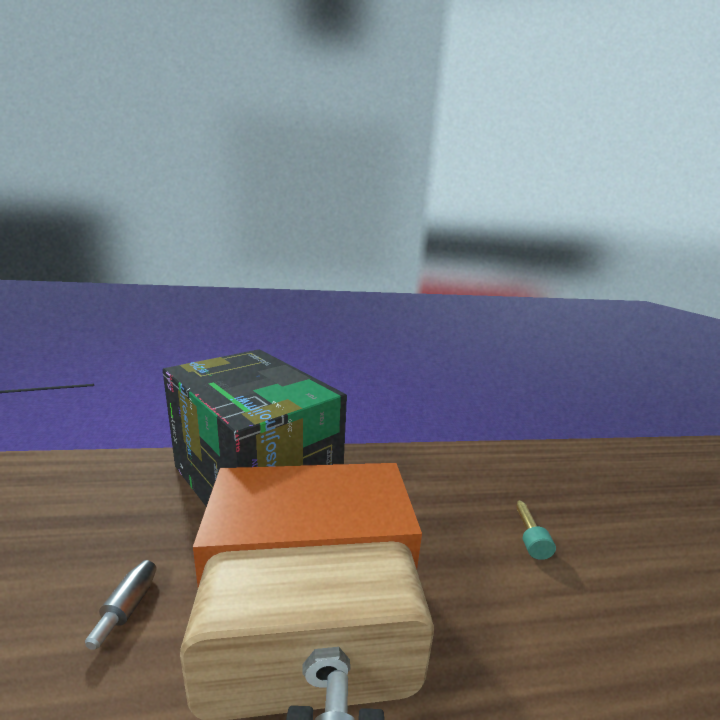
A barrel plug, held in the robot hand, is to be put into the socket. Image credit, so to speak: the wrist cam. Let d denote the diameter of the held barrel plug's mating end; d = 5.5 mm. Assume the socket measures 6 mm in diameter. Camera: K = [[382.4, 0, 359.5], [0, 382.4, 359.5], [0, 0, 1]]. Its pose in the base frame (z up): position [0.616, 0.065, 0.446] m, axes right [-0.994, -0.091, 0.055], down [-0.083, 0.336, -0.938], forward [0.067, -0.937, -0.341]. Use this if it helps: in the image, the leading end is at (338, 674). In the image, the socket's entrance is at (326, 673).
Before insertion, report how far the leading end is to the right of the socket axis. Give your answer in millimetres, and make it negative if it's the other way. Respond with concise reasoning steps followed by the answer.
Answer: Leading end at (338, 674), socket at (326, 673)
Gap along the axis ≈ 1.3 mm
Pushed straight in, it lands at (337, 669)
Its miss has a component of 11.0 px to the right
Scale that way ≈ 3.74 px/mm
Offset = 11.0 / 3.74 = 2.9 mm
Answer: 2.9
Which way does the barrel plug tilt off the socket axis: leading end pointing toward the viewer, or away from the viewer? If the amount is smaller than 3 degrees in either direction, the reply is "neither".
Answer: neither
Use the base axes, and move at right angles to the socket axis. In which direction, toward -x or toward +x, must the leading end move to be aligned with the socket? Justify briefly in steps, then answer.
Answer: Move to the right ≈ -2.9 mm, along [-0.97, -0.22, 0.07]
Move away from the viewer ≈ 1.0 mm, along [-0.06, -0.01, -1.00]
x: -2.9 × -0.97 + 1.0 × -0.06 = 2.8 mm
Answer: +x
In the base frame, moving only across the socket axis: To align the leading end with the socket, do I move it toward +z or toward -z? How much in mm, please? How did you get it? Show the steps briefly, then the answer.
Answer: Move to the right ≈ -2.9 mm, along [-0.97, -0.22, 0.07]
Move away from the viewer ≈ 1.0 mm, along [-0.06, -0.01, -1.00]
z: -2.9 × 0.07 + 1.0 × -1.0 = -1.2 mm
Answer: 1.2 mm -z
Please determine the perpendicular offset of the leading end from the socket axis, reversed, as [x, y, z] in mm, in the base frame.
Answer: [2.8, 0.6, -1.2]
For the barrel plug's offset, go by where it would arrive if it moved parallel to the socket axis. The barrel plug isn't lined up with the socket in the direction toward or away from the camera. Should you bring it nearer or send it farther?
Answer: Farther
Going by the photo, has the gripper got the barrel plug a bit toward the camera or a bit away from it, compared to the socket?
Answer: A bit toward the camera, 1.0 mm.
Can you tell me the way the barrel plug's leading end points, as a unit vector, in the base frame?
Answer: [0.09, -1.00, -0.01]
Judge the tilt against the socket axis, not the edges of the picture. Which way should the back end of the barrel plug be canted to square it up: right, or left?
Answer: It should be canted right.
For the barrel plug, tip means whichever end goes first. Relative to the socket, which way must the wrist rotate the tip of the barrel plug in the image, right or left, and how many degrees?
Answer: Left, 8 degrees
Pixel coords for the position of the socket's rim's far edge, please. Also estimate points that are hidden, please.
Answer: (327, 680)
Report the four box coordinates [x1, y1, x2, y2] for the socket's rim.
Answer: [315, 665, 338, 680]
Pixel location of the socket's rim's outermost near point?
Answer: (326, 665)
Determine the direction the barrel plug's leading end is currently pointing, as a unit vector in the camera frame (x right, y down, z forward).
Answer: [0.00, -0.33, 0.94]
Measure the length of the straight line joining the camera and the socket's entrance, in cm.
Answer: 13.4 cm
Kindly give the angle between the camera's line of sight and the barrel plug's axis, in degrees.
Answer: 59
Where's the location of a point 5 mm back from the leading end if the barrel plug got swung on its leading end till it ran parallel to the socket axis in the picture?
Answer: (339, 696)
